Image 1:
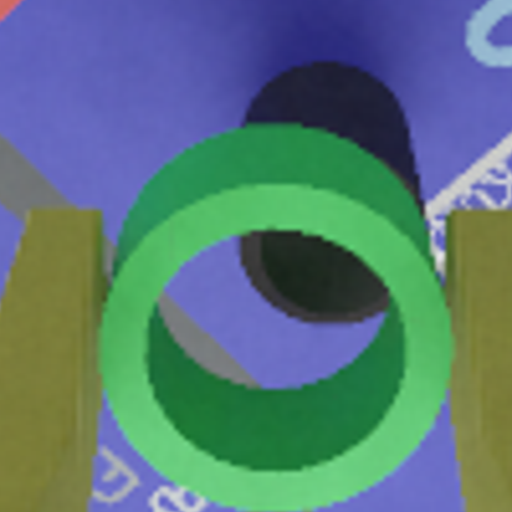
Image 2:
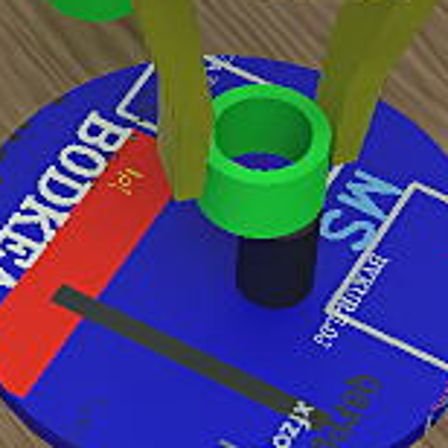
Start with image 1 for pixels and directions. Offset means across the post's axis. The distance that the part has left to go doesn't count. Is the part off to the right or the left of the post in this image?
The left
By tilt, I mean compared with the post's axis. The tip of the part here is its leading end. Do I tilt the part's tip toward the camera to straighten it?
Yes.
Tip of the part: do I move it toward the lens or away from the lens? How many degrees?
Toward the lens, 3.7°
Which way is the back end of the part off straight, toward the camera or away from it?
Toward the camera, by 3.7°.
